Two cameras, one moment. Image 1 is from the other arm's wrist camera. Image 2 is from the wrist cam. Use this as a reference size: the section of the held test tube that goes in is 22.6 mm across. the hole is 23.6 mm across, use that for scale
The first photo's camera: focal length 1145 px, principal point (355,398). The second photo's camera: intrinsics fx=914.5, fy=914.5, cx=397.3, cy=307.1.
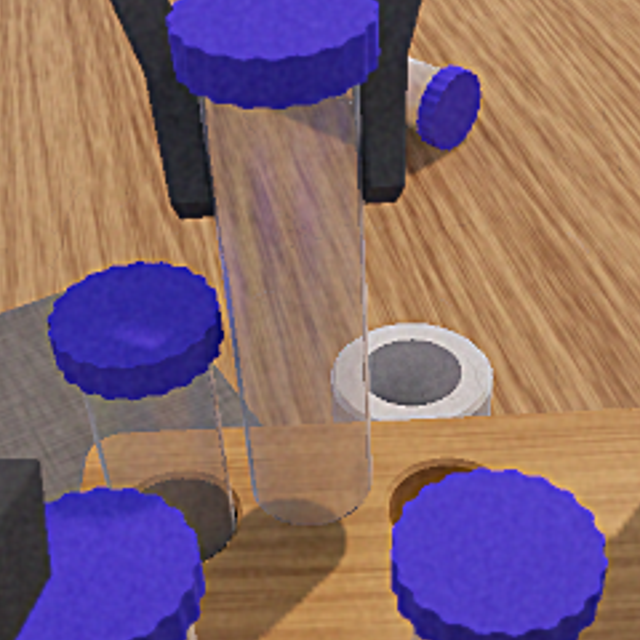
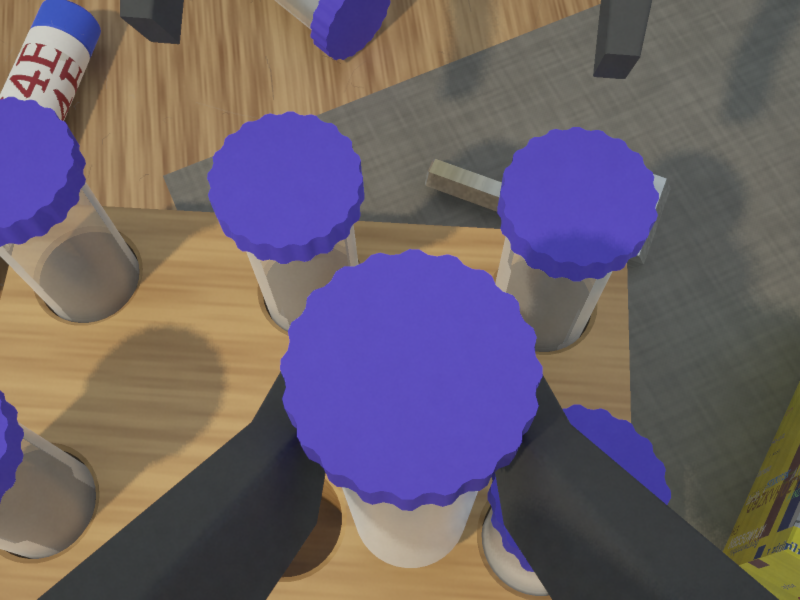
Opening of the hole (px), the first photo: (448,504)
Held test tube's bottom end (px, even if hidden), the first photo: (312,483)
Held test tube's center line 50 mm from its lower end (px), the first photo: (294,268)
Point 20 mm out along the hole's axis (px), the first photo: (451,431)
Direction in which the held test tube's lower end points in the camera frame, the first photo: [0.03, 0.73, 0.68]
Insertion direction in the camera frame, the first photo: [0.03, 0.73, 0.68]
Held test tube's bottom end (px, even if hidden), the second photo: (410,510)
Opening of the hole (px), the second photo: (286,519)
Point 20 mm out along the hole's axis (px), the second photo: (273,502)
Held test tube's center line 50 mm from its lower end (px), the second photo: (410,455)
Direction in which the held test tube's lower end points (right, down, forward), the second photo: [0.01, 0.37, 0.93]
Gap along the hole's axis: 10.0 mm
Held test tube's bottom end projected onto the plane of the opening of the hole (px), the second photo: (410,518)
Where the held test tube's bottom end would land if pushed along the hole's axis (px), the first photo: (314,518)
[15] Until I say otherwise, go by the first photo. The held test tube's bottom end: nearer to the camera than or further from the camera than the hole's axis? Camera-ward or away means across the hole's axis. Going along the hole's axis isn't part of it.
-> Nearer
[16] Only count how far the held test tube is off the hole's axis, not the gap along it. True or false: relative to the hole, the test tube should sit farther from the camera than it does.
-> True
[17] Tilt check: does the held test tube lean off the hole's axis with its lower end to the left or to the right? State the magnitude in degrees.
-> 0°
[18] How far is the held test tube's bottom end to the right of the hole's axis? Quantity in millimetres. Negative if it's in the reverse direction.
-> -26.1
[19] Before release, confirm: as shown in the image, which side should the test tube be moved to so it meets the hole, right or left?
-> Right
